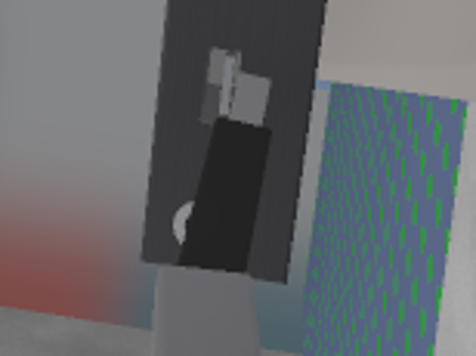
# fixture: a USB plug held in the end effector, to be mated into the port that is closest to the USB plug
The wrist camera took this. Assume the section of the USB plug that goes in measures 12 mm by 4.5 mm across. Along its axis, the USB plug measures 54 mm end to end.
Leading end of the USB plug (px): (250, 106)
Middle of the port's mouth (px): (220, 87)
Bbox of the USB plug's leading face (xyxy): [229, 71, 271, 139]
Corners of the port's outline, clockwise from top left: (207, 47), (241, 52), (232, 127), (199, 122)
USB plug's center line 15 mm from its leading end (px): (232, 187)
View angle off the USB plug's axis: 44 degrees
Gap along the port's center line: 4.9 mm
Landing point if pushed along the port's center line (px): (251, 89)
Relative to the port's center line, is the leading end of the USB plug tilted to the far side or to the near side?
Near side
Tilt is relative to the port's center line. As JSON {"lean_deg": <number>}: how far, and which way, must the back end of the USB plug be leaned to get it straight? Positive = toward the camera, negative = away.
{"lean_deg": 14}
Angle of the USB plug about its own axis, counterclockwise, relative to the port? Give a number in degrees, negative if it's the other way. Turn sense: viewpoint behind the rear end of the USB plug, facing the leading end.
-3
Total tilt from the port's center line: 14 degrees
